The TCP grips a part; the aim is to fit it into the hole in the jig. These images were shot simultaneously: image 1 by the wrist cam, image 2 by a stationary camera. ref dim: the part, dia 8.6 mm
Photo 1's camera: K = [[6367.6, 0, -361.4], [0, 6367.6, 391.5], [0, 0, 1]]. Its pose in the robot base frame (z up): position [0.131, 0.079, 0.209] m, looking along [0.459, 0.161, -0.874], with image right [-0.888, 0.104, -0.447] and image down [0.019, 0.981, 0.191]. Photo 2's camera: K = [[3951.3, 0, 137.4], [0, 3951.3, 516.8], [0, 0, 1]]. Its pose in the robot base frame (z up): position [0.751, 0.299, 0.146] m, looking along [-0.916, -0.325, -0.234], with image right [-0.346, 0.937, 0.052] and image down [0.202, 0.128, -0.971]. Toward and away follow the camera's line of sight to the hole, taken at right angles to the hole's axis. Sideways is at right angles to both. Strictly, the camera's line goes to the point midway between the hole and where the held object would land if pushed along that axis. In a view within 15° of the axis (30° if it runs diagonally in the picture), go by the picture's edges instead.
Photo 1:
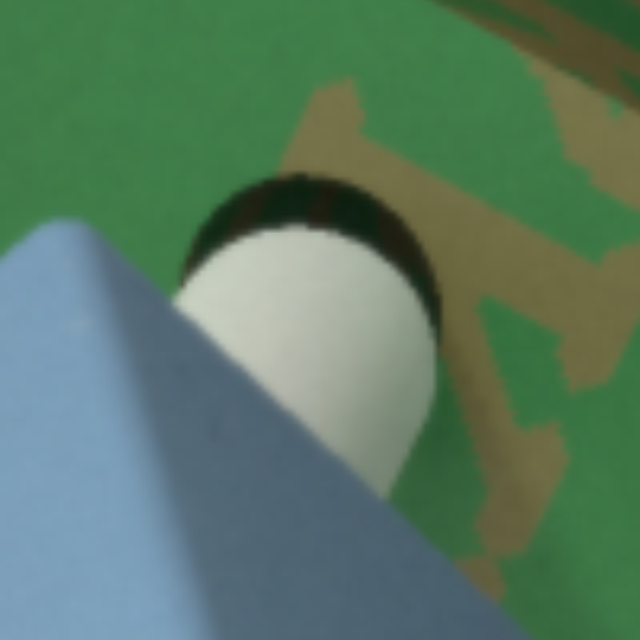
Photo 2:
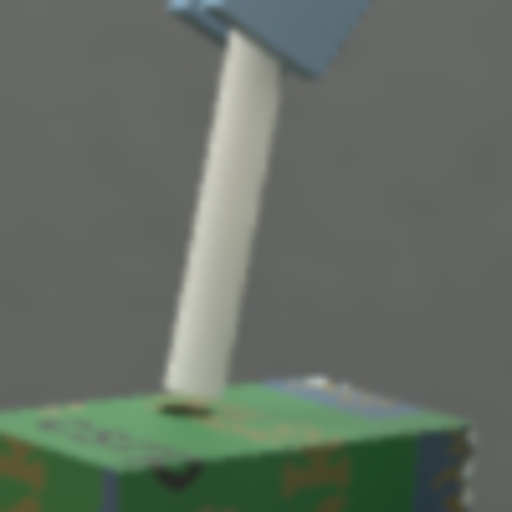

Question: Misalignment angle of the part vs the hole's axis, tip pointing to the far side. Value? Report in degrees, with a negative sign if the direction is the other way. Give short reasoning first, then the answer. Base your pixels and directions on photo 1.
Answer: Tip at (299, 362)
10 mm back along its center line: (250, 443)
If it were straight, that would be at (179, 424)
The difference has a component of 50.7 px to the near side
At about 30.6 px/mm, that's 50.7 / 30.6 = 1.7 mm
Its tail end leans asin(1.7 / 10) = 10° that way, so its tip points to the far side
Final answer: +10

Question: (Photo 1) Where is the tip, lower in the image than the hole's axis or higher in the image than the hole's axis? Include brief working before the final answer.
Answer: Tip at (299, 362), hole at (309, 312)
Gap along the axis ≈ 2.6 mm
Pushed straight in, it lands at (329, 346)
Its miss has a component of 39.6 px toward the bottom of the picture
Scale that way ≈ 31.67 px/mm
Offset = 39.6 / 31.67 = 1.3 mm
Final answer: lower

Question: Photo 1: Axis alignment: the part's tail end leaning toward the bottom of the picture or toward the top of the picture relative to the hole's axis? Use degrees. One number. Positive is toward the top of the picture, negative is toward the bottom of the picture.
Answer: -8
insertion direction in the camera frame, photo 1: [0.45, -0.19, 0.87]
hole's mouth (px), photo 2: (184, 411)
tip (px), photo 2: (193, 394)
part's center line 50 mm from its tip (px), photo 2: (255, 63)
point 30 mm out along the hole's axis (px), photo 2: (195, 212)
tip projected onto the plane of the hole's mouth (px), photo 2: (192, 411)

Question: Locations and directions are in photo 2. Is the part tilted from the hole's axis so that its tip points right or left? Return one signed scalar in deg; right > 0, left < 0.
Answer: -7
